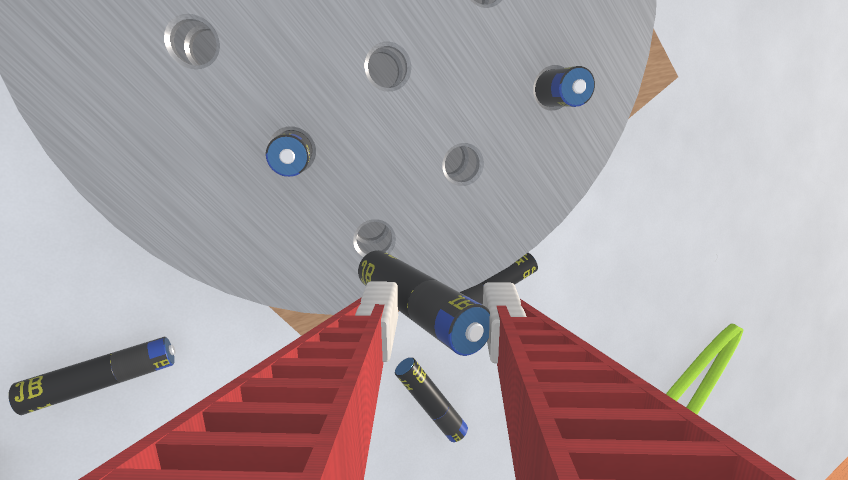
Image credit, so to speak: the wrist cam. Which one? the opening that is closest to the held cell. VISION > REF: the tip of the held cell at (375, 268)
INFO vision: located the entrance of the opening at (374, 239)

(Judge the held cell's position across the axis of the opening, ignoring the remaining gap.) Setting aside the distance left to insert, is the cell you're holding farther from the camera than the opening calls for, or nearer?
Farther

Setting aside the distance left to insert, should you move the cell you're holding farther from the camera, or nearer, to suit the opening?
Nearer

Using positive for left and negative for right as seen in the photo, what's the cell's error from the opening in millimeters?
+2.0 mm

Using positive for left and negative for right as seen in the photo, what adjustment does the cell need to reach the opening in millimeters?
-2.0 mm

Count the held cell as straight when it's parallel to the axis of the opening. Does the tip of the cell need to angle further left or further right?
Further right
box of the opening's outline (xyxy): [356, 222, 392, 256]
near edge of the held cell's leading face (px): (371, 251)
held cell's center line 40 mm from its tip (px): (460, 323)
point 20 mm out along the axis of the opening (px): (381, 261)
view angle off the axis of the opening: 17°
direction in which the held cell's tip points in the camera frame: [-0.51, -0.22, 0.83]
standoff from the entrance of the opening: 17.4 mm
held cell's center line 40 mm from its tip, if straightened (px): (394, 342)
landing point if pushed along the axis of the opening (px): (370, 249)
